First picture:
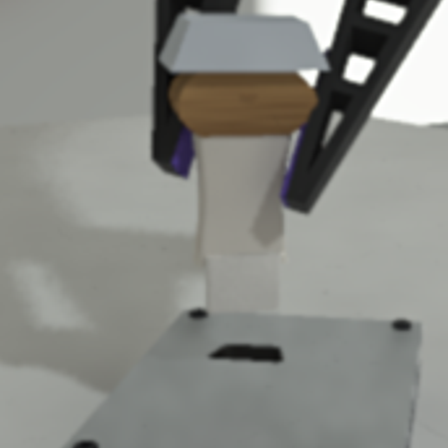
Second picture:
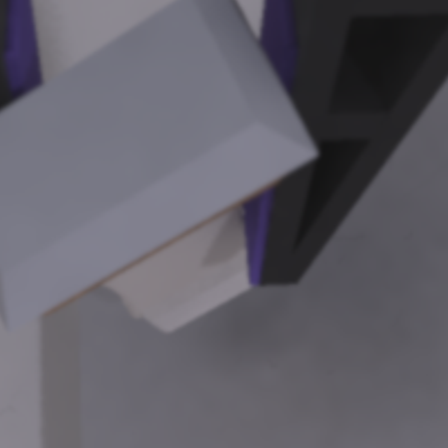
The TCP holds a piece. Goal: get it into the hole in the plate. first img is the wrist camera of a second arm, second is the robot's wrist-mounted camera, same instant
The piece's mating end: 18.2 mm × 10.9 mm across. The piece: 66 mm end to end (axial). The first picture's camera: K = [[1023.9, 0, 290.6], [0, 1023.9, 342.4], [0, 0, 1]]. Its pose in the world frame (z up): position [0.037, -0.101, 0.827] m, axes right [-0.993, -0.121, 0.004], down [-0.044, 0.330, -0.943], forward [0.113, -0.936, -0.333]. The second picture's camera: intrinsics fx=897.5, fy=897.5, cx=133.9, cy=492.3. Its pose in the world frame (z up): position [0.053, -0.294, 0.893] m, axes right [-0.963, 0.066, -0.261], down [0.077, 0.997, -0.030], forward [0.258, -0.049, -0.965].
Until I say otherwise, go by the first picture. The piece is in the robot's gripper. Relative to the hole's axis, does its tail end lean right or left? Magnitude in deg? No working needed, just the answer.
Right, 2°

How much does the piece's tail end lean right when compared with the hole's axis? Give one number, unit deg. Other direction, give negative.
2

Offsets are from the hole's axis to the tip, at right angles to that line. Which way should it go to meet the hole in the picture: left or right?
Right

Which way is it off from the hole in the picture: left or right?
Left

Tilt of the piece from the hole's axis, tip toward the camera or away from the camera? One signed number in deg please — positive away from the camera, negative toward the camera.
5

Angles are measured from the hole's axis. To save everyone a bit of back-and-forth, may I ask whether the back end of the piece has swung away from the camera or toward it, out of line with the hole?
Toward

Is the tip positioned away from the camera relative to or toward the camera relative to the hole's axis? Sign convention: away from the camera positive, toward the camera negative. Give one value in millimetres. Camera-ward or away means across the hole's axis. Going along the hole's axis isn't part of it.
-10.4

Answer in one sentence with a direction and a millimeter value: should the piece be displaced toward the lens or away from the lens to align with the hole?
It should be displaced 10.4 mm away from the lens.

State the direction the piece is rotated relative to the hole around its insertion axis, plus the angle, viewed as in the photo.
counterclockwise, 25°
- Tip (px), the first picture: (239, 303)
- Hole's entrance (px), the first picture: (248, 352)
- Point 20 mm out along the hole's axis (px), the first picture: (248, 277)
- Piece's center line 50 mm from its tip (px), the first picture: (242, 94)
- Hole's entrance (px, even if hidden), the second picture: (215, 243)
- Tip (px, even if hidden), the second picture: (199, 278)
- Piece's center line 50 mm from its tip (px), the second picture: (131, 189)
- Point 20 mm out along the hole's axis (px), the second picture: (193, 205)
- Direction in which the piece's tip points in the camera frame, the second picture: [0.21, -0.05, 0.98]
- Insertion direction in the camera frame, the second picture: [0.26, 0.03, 0.96]
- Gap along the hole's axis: 16.4 mm
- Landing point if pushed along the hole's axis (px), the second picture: (217, 302)
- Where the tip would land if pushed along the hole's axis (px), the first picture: (240, 367)

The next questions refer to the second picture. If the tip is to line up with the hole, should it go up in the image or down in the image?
Up

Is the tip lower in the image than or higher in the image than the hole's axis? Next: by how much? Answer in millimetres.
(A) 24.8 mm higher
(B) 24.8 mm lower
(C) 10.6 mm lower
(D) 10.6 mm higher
C
